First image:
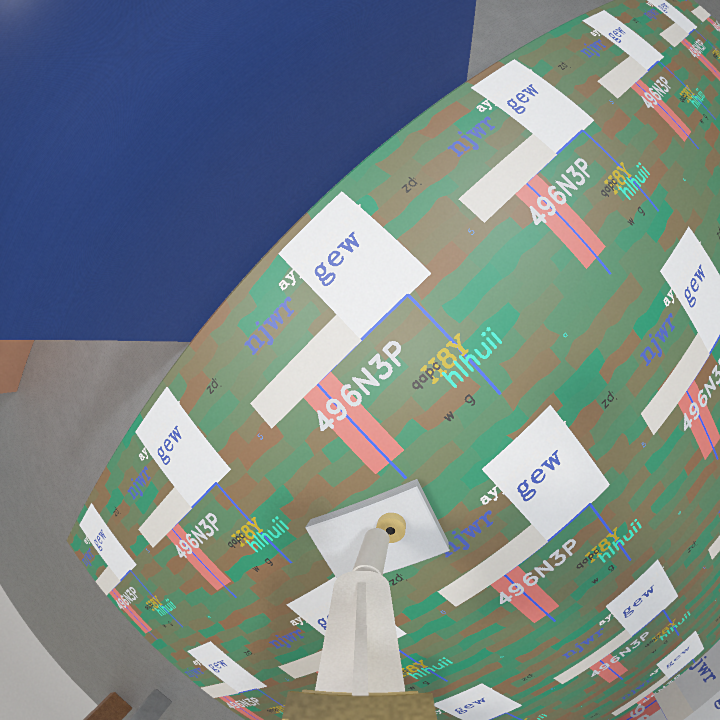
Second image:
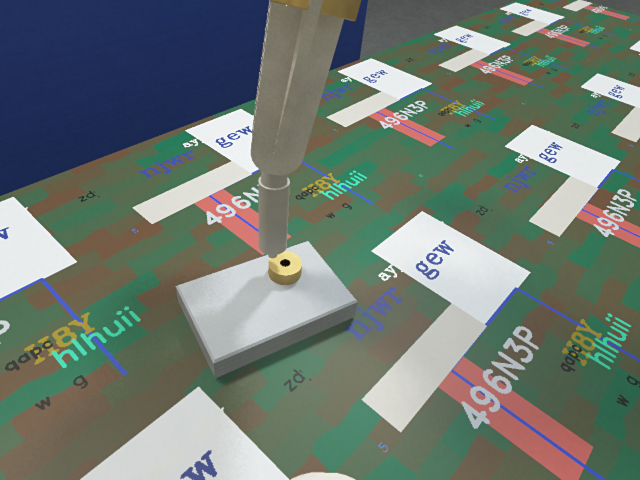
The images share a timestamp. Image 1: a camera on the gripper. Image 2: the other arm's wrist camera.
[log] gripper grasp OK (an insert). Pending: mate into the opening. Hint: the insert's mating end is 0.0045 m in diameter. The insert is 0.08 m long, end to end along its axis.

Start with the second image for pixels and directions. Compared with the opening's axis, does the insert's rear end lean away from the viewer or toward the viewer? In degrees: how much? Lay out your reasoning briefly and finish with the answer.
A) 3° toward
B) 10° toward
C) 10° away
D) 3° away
Tip at [272, 255]
30 mm back along its center line: [273, 203]
If it were straight, that would be at [273, 205]
The difference has a component of 2.1 px away from the viewer
At about 1.45 px/mm, that's 2.1 / 1.45 = 1.4 mm
Its rear end leans asin(1.4 / 30) = 3° that way, so its tip points toward the viewer
So: D

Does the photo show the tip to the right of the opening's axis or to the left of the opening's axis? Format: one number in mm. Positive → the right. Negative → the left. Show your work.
Tip at [272, 255], opening at [285, 262]
Gap along the axis ≈ 4.5 mm
Pushed straight in, it lands at [272, 262]
Its miss has a component of 13.0 px to the left
Scale that way ≈ 2.09 px/mm
Offset = 13.0 / 2.09 = 6.2 mm
So: -6.2
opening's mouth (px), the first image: [390, 530]
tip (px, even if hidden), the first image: [378, 533]
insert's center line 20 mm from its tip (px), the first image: [373, 552]
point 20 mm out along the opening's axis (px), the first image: [387, 550]
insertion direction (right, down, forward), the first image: [0.17, -0.03, 0.99]
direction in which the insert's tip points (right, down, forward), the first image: [0.17, 0.02, 0.99]
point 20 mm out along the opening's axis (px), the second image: [286, 231]
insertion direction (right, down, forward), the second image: [-0.09, 0.73, 0.67]
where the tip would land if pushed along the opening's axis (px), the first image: [379, 529]

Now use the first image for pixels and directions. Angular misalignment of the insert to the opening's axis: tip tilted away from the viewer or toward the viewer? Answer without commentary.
away
